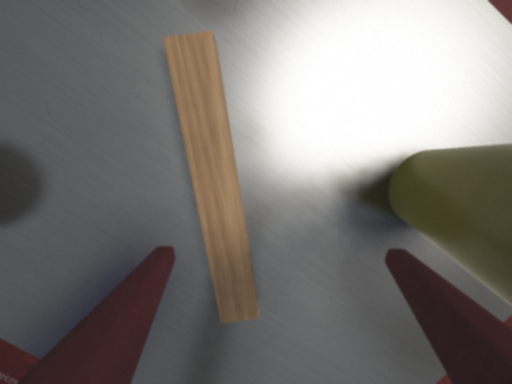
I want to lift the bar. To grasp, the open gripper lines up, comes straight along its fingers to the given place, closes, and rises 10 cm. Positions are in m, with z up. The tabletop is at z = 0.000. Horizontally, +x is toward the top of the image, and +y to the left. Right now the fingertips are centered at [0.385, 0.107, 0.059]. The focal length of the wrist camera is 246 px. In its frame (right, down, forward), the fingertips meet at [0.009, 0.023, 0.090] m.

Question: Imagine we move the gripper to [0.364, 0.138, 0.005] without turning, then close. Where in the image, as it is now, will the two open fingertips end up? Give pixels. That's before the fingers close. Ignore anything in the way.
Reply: [154, 243] and [283, 245]

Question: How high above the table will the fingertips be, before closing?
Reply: 0.005 m

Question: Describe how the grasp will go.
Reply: It's held firmly, and lifts cleanly.

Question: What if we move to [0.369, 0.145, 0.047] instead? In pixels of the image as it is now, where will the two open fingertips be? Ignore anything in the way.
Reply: [97, 275] and [277, 276]

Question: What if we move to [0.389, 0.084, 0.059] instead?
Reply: [238, 242] and [451, 244]

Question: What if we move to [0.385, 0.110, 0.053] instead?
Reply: [172, 246] and [368, 248]

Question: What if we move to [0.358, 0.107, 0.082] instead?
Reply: [157, 372] and [415, 374]

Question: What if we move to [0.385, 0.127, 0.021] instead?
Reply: [160, 218] and [309, 220]

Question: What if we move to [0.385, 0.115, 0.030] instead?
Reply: [177, 224] and [337, 226]

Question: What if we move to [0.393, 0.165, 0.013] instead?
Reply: [94, 200] and [237, 202]

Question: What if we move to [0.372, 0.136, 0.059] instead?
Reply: [100, 286] and [305, 288]
